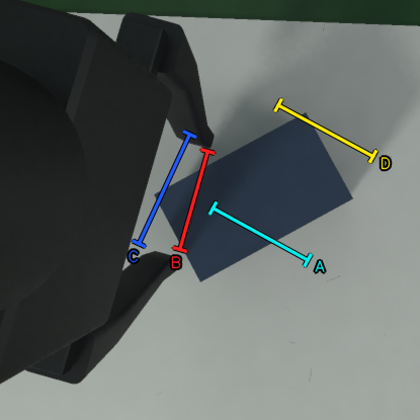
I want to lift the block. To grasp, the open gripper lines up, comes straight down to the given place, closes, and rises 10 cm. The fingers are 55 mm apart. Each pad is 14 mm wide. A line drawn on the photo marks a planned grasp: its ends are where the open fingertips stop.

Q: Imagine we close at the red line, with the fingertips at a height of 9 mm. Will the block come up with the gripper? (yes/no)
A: no
